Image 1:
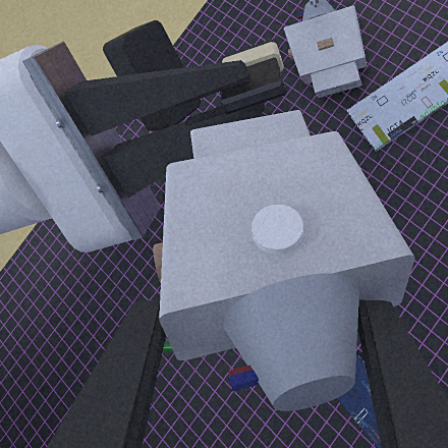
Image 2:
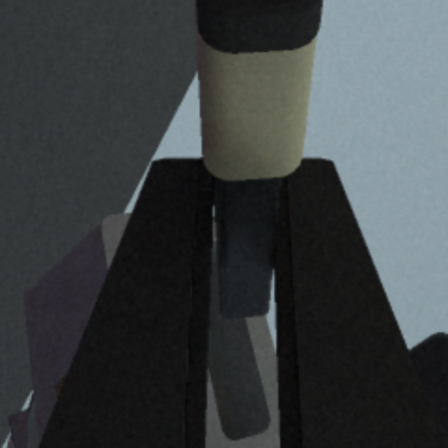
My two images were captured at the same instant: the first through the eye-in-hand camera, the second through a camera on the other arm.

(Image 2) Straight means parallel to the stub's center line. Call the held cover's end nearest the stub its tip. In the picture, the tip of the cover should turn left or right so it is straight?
left

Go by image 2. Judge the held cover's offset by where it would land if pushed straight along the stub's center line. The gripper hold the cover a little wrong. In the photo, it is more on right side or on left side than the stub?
Left side

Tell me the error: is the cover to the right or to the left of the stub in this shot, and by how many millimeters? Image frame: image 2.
To the left, 1 millimeter

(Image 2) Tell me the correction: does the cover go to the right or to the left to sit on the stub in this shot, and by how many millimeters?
To the right, 1 millimeter

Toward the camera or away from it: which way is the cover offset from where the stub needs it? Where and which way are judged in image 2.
Toward

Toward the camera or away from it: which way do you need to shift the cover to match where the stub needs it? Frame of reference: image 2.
Away
